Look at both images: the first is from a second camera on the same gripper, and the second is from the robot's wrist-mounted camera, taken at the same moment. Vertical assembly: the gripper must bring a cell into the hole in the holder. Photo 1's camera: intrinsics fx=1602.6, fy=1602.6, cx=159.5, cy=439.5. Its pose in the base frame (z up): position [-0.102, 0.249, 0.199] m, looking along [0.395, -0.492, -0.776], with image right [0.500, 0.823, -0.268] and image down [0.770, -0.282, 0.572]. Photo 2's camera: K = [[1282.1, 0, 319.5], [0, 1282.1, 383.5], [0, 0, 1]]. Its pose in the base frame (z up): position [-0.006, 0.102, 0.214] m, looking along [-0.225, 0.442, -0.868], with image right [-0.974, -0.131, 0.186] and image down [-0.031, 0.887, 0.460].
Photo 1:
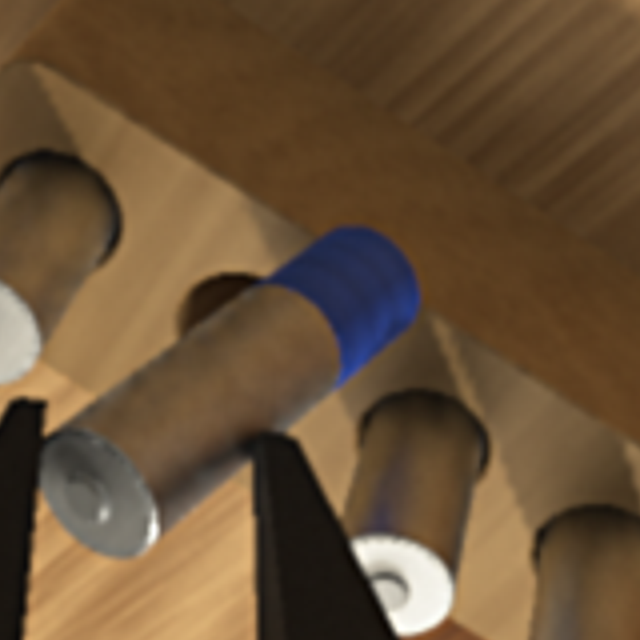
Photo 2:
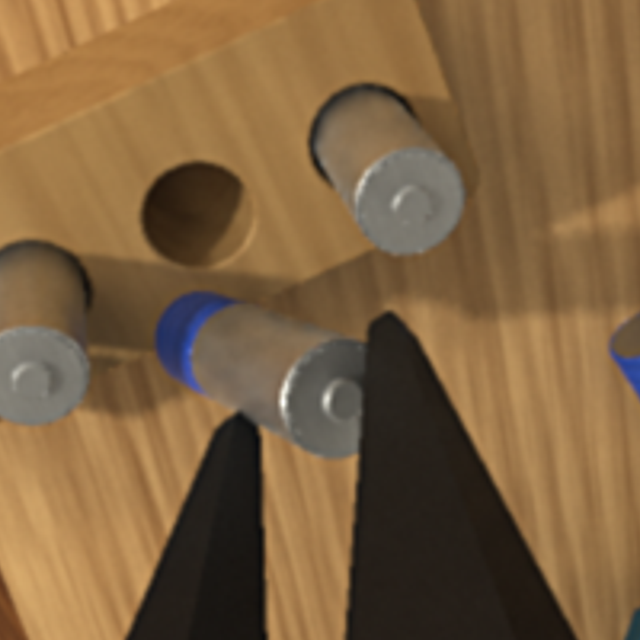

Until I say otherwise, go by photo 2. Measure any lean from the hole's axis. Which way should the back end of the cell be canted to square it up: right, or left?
It should be canted left.
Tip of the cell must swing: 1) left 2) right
2
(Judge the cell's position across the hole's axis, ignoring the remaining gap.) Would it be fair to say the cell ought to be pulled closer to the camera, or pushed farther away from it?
pulled
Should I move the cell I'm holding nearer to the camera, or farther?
I should move it nearer.
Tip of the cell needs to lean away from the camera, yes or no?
No
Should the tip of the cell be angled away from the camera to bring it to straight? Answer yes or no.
no
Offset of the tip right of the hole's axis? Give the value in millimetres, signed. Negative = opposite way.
-4.4
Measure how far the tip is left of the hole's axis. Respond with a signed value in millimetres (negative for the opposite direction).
4.4
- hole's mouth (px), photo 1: (241, 332)
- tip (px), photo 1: (365, 282)
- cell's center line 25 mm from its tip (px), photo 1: (242, 378)
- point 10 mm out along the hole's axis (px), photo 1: (222, 376)
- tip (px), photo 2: (200, 338)
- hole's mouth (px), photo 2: (199, 217)
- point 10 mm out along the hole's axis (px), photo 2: (206, 242)
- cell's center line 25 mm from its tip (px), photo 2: (261, 364)
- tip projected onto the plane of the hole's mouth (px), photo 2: (198, 331)
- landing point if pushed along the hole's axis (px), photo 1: (369, 271)
